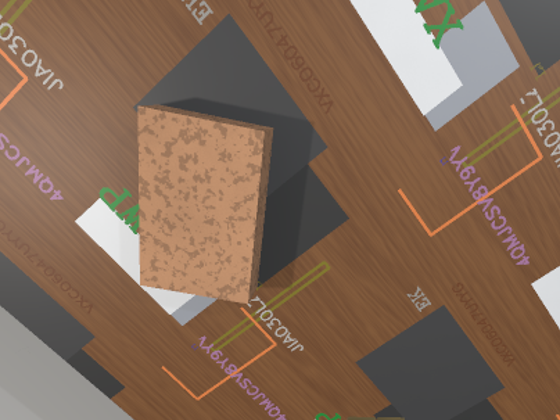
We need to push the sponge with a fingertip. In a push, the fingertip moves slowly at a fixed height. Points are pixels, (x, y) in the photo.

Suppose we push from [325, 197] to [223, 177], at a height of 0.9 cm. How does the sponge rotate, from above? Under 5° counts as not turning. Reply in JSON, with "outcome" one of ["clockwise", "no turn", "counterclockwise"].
{"outcome": "counterclockwise"}
